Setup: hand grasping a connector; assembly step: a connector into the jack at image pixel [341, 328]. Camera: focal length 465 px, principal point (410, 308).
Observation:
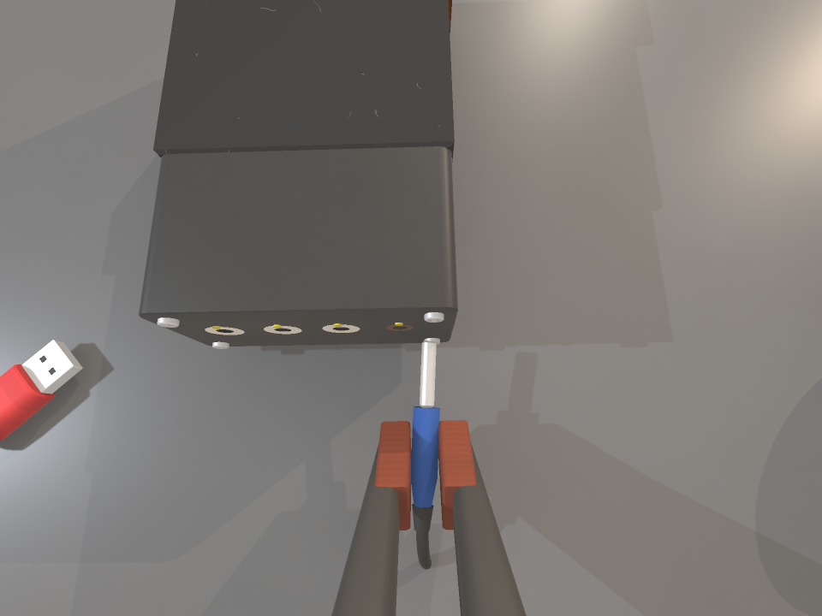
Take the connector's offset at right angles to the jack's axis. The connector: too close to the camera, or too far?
Too far
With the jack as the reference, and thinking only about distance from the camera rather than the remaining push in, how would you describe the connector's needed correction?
Closer to the camera
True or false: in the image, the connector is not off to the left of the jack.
True
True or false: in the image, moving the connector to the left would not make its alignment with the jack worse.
True
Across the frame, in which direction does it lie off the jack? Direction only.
right
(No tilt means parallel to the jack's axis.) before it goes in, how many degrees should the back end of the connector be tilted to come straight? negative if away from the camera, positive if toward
+7°
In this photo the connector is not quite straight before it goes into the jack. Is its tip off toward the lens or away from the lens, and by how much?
Toward the lens, 7°
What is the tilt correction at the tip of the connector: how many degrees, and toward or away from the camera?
7° away from the camera
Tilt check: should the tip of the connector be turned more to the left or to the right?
left
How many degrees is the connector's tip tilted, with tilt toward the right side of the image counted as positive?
3°
